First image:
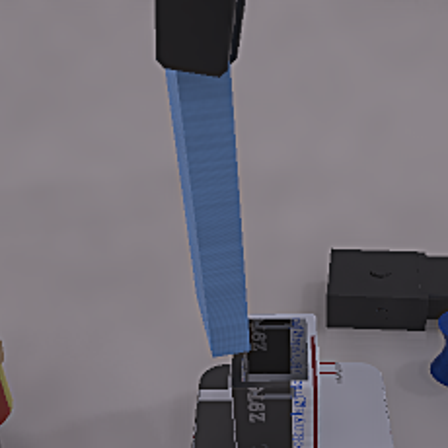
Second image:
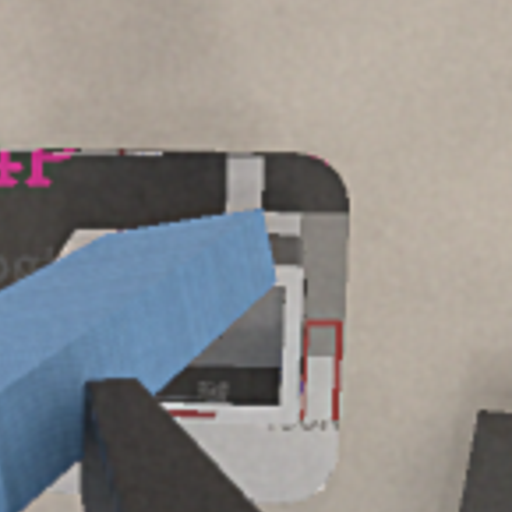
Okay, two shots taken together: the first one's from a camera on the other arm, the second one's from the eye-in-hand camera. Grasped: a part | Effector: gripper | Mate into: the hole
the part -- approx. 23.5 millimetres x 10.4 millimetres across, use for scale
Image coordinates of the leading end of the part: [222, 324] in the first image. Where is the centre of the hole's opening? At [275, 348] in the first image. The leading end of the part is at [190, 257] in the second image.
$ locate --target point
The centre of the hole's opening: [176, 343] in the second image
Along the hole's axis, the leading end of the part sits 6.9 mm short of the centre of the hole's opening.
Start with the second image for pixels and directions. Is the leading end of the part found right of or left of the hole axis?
Right
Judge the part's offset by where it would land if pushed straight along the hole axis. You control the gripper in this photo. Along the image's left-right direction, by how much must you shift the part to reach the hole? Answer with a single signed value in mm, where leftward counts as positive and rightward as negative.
+2.0 mm
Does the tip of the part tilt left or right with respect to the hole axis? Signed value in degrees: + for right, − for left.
+14
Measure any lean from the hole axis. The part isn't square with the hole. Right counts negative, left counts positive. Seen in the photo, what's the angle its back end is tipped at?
14°
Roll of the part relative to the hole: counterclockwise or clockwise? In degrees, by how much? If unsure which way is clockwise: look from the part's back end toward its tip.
Counterclockwise, 13°
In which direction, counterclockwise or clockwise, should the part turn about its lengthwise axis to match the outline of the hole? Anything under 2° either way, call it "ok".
Clockwise
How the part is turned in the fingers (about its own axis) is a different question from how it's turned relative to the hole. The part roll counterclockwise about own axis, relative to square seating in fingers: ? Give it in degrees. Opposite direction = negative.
+14
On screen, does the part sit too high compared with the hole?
Yes
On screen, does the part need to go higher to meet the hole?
No
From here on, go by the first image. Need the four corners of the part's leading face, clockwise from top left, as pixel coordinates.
[196, 297], [232, 291], [250, 351], [212, 358]
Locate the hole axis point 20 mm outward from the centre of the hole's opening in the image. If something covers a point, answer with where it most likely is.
[273, 286]
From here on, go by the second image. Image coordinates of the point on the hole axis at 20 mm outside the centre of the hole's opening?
[166, 383]
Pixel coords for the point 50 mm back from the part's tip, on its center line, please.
[53, 352]
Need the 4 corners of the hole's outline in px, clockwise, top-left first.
[70, 279], [285, 286], [280, 406], [69, 398]
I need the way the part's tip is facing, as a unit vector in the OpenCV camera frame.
[0.44, -0.14, 0.89]
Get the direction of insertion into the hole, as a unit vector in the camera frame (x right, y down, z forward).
[0.21, -0.14, 0.97]
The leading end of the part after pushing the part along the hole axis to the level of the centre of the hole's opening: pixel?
[193, 247]
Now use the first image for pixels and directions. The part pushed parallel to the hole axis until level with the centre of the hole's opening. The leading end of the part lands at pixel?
[224, 344]
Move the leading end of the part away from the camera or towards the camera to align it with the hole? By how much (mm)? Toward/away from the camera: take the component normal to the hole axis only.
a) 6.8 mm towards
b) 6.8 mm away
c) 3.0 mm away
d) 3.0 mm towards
d
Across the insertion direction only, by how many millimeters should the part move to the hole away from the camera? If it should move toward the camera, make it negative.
-3.0 mm
